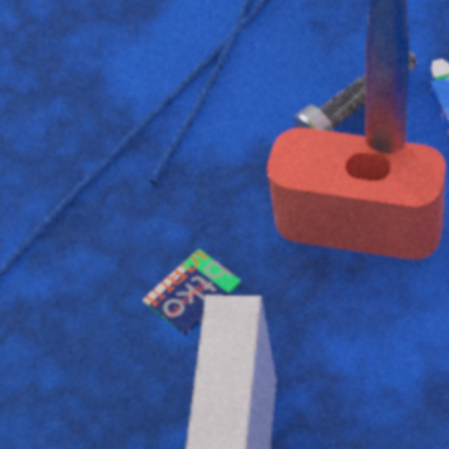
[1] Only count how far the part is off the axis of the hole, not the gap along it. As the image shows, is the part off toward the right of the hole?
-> Yes

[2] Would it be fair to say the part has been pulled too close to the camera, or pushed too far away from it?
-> pushed

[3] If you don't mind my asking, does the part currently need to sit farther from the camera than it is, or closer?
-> closer

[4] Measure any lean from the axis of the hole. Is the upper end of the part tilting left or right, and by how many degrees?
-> Right, 2 degrees
